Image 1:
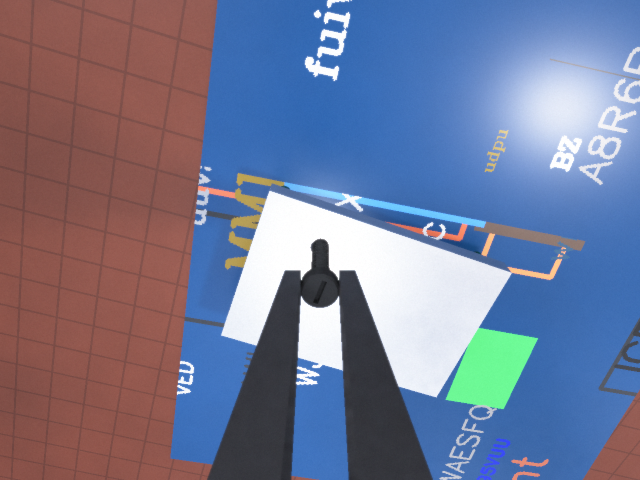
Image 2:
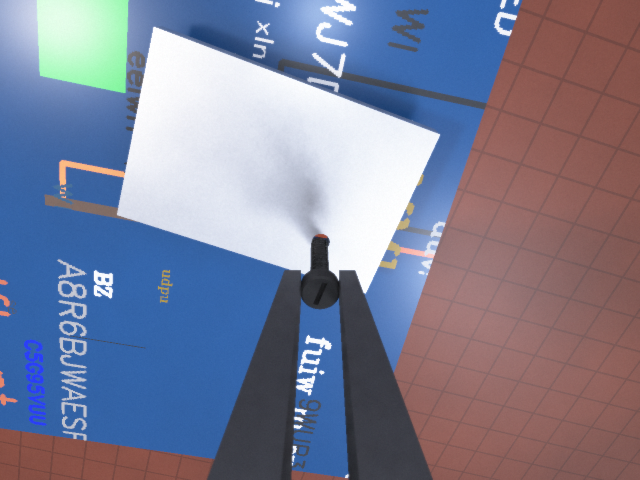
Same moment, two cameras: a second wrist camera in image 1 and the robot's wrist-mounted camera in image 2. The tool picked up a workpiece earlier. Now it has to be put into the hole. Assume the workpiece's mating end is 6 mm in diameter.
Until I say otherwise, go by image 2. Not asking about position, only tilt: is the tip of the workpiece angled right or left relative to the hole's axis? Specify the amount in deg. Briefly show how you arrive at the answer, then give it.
Tip at (319, 244)
30 mm back along its center line: (320, 290)
If it were straight, that would be at (319, 289)
The difference has a component of 0.9 px right
At about 3.45 px/mm, that's 0.9 / 3.45 = 0.3 mm
Its rear end leans asin(0.3 / 30) = 1° that way, so its tip points left
=> Left, 1°

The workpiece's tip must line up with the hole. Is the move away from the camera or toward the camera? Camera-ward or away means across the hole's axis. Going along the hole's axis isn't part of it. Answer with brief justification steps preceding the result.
Image 2: tip at (319, 244), hole at (320, 241)
Image 1: tip at (320, 245), hole at (319, 247)
Let g be the gap along the axis, d the offset away from image 2's camera, and s the offset to the right in image 2
s ≈ -0.5 mm
In image 2 it looks 0.9 mm out along the axis: 0.43 g + 0.9 d = 0.9
In image 1 it looks -0.7 mm out along the axis: 0.44 g - 0.9 d = -0.7
Solving: g = 0.2 mm, d = 0.9 mm
=> Toward

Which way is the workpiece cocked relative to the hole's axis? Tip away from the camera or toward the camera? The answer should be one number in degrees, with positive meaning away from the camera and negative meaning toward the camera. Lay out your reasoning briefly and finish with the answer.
If it were straight, the workpiece would be seen about 26° from end-on
It's seen about 27° from end-on
Its rear end leans 27 - 26 = 1° away from the camera, so its tip points toward the camera
=> -1
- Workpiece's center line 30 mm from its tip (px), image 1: (319, 289)
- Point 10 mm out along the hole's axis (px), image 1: (319, 260)
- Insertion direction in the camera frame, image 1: [0.00, -0.43, 0.90]
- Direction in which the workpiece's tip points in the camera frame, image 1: [0.01, -0.41, 0.91]
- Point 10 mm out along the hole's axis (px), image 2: (320, 255)
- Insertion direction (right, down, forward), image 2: [0.00, -0.43, 0.90]
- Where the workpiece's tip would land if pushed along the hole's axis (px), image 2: (319, 244)
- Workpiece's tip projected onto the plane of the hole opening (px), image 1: (320, 245)

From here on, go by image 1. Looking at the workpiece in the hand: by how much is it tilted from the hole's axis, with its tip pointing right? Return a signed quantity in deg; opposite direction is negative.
0
